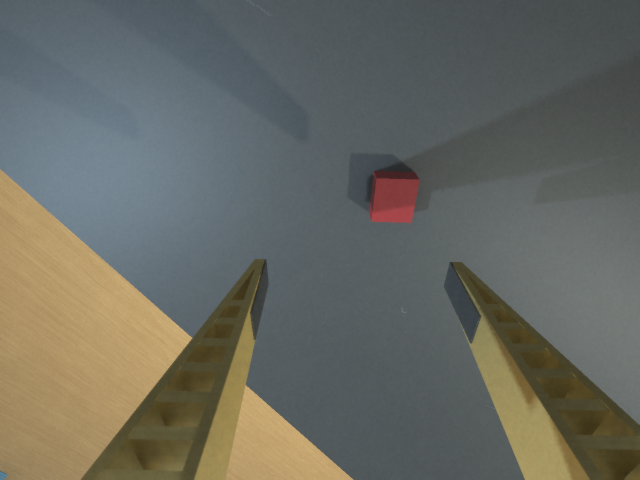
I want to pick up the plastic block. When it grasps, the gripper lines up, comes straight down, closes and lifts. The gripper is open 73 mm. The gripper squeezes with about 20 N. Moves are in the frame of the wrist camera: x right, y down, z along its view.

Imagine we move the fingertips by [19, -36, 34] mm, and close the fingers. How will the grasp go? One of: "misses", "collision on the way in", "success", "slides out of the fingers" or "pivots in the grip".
success

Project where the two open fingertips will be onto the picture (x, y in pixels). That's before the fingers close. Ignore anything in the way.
[314, 195] and [458, 197]

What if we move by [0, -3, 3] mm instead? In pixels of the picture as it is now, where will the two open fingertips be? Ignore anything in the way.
[268, 263] and [444, 266]

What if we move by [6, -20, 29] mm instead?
[289, 226] and [437, 228]

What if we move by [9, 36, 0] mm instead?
[290, 360] and [469, 363]

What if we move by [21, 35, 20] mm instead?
[318, 342] and [474, 345]
